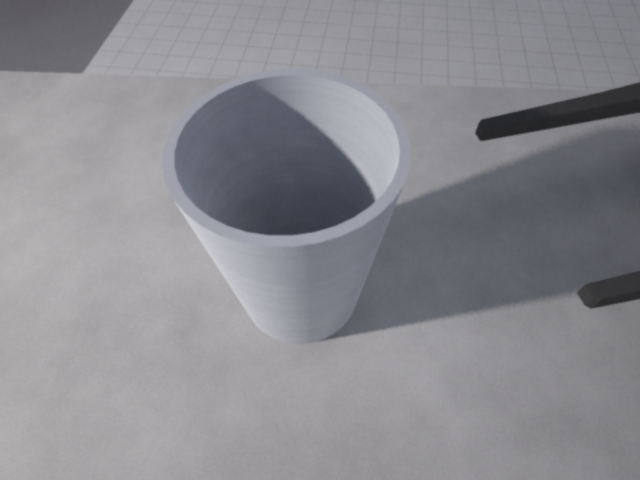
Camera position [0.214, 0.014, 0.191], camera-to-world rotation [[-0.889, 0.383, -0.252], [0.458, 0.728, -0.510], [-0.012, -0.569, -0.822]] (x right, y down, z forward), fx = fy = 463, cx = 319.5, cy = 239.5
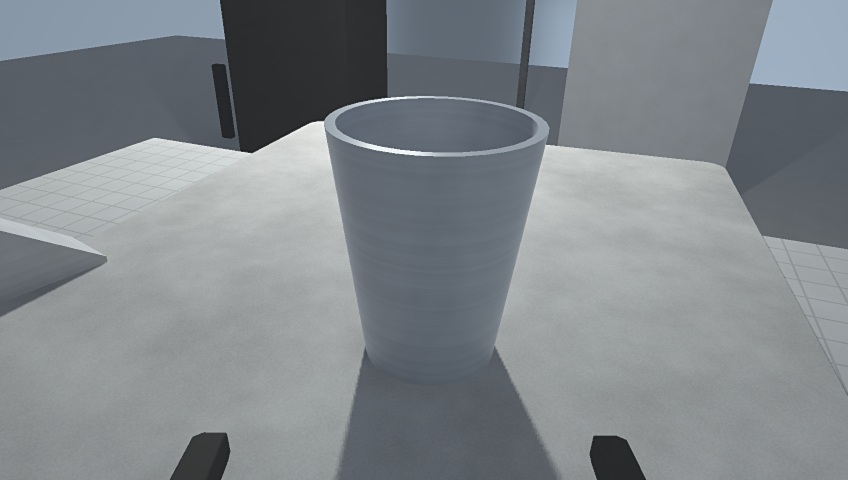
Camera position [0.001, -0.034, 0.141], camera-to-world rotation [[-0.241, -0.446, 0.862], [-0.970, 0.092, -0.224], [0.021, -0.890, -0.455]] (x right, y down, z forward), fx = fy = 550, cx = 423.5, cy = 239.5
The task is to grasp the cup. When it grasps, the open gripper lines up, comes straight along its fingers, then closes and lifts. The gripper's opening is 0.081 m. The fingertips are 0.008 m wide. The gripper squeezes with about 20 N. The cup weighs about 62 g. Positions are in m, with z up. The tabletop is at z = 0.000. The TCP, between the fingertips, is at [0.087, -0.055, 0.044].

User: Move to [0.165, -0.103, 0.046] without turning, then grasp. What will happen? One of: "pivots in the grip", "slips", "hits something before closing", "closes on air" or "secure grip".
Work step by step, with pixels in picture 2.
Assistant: Open fingertips: [382, 250] and [603, 253]
Their height above the table: 0.046 m
Way in: a finger hits the cup at [378, 271].
Answer: hits something before closing

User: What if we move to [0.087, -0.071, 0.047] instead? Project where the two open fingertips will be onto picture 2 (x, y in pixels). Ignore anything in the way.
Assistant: [302, 420] and [657, 423]

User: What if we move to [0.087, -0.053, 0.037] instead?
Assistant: [224, 465] and [579, 467]

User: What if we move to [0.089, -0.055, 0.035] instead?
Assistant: [234, 463] and [580, 465]

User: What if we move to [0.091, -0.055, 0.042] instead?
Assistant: [231, 434] and [580, 437]

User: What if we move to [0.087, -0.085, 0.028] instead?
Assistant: [364, 469] and [688, 471]
